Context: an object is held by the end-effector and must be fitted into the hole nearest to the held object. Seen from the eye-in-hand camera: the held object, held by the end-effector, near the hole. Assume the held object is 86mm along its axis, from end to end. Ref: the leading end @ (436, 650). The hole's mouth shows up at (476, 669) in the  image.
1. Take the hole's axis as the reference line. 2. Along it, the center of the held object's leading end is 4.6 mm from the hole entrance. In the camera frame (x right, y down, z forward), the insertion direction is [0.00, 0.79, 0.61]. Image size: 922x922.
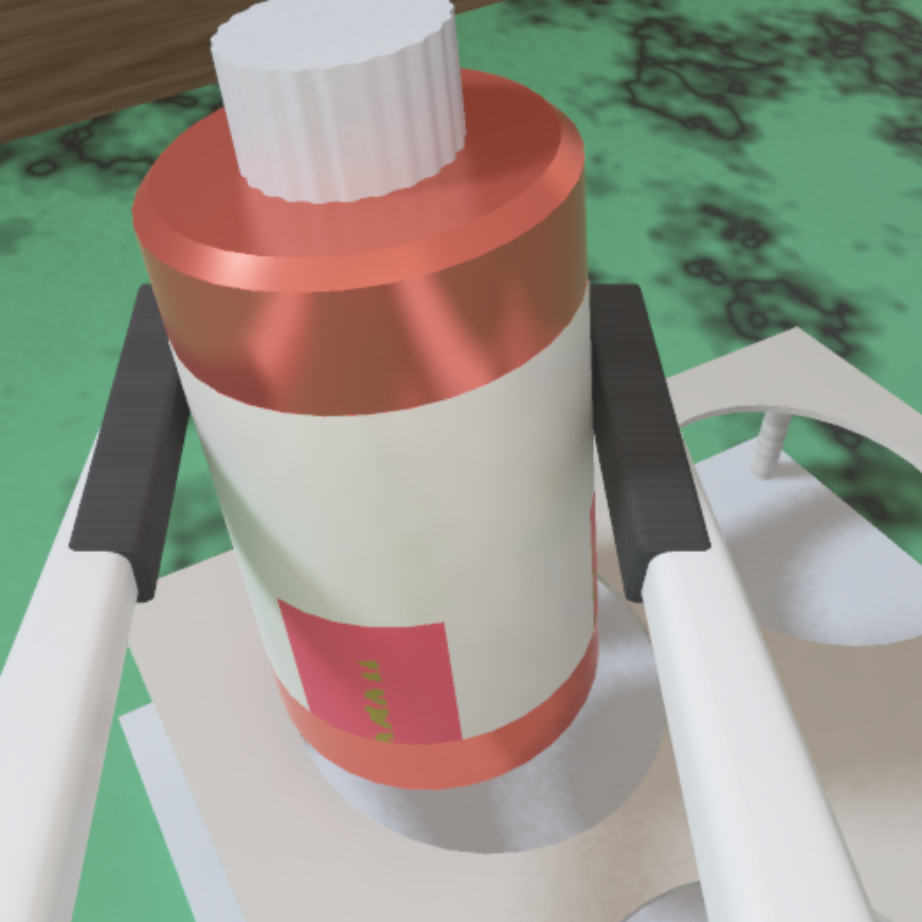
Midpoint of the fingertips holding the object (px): (389, 310)
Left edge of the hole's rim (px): (292, 653)
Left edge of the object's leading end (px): (296, 650)
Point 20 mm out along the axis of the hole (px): (484, 572)
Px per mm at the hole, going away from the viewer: 6.2
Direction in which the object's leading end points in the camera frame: [0.13, 0.80, 0.58]
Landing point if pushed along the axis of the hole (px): (435, 670)

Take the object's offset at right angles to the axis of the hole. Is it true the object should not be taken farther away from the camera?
No

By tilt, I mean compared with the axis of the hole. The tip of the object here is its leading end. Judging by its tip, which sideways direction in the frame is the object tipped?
Right

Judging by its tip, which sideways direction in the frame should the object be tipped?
Left

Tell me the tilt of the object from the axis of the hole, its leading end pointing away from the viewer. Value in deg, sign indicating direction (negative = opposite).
-1

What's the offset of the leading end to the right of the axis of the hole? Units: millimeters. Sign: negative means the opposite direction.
-5.5
